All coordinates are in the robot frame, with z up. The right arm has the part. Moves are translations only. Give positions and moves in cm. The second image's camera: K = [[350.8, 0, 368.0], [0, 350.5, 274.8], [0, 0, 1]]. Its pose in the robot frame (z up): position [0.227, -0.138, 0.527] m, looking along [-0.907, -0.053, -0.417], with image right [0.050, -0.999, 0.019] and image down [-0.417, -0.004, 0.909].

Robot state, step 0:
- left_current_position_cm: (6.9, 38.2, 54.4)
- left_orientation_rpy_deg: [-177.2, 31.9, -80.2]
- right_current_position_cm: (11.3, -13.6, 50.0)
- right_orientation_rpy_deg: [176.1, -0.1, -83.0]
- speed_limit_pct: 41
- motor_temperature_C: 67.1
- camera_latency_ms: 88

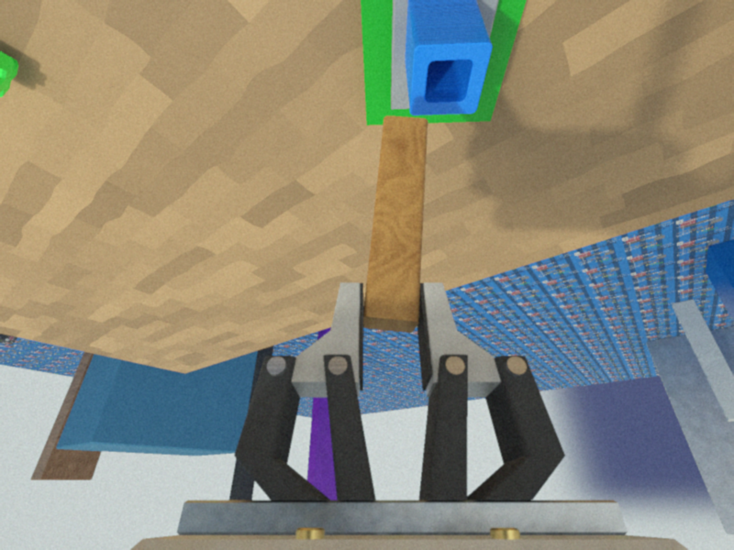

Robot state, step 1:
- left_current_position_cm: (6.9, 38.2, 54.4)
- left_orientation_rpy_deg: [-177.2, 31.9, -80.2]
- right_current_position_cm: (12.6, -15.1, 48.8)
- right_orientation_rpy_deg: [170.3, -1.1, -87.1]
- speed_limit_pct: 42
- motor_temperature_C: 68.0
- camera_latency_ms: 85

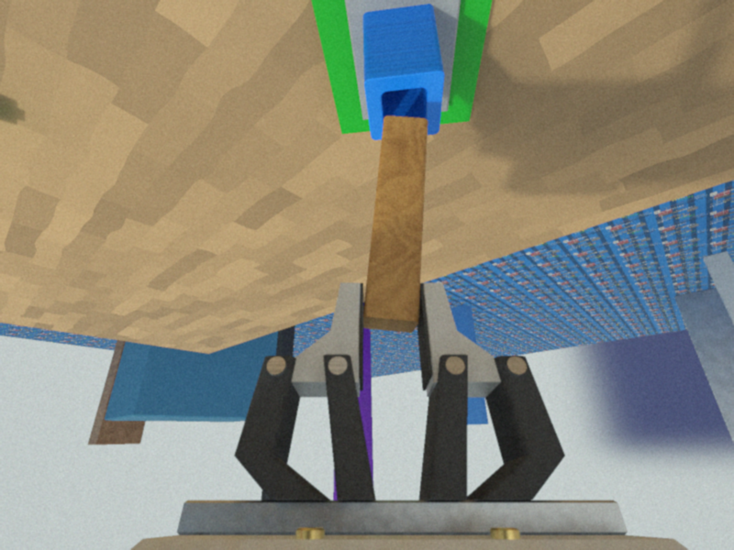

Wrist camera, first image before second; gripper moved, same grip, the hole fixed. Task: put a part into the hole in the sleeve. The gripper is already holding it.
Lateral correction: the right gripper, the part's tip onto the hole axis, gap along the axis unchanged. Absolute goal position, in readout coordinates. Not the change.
(12.7, -15.2, 48.8)
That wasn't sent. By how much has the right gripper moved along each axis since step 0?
(1.3, -1.5, -1.2)
